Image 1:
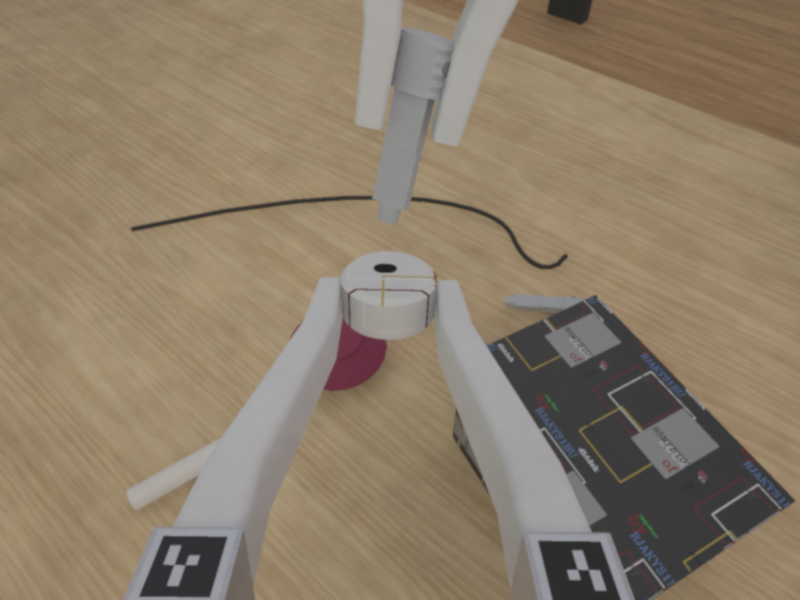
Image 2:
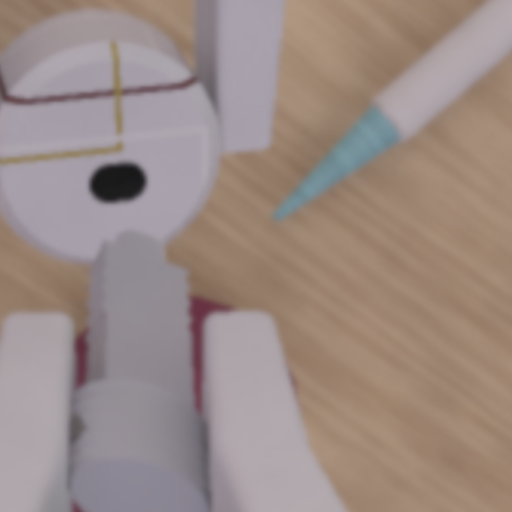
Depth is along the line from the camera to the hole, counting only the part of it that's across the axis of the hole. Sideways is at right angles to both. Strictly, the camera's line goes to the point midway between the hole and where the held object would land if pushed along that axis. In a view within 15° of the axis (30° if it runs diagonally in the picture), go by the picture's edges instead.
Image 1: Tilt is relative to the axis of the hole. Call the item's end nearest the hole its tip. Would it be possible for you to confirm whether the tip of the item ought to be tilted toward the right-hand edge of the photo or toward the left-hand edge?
It ought to be tilted toward the right-hand edge.

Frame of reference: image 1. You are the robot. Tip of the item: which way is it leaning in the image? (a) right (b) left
b

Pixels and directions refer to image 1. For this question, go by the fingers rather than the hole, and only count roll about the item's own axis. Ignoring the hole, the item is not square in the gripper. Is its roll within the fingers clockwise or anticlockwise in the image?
Clockwise

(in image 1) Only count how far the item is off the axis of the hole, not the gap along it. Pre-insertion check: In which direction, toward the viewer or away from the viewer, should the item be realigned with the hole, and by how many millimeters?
Toward the viewer, 1.7 mm

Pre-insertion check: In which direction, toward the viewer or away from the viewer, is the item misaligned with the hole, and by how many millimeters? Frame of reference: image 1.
Away from the viewer, 1.7 mm

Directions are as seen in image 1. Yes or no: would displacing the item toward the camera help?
Yes

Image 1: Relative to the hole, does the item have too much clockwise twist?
Yes.

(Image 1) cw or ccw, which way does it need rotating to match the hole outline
ccw

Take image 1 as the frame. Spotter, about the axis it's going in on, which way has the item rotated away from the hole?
Clockwise
